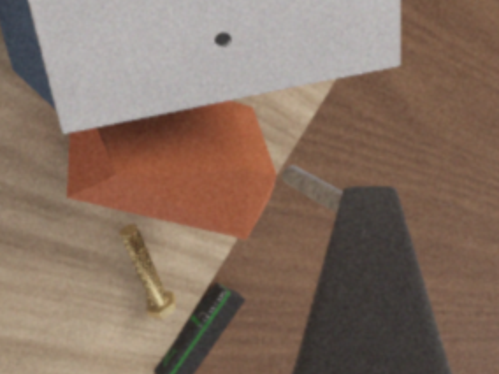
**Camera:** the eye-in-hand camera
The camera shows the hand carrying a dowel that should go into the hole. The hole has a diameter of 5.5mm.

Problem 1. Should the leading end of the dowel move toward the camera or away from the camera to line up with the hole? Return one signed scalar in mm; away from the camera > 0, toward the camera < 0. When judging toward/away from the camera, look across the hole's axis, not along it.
0.6
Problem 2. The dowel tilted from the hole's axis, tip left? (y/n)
yes
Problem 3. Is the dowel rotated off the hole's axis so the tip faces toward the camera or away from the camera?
away
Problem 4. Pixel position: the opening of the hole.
(223, 40)
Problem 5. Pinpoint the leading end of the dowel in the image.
(289, 174)
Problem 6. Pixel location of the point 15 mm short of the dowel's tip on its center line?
(326, 194)
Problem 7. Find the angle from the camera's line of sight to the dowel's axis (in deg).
35°
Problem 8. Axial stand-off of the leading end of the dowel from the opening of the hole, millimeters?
79.0 mm
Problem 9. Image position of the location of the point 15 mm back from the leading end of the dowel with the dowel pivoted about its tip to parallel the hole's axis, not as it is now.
(309, 214)
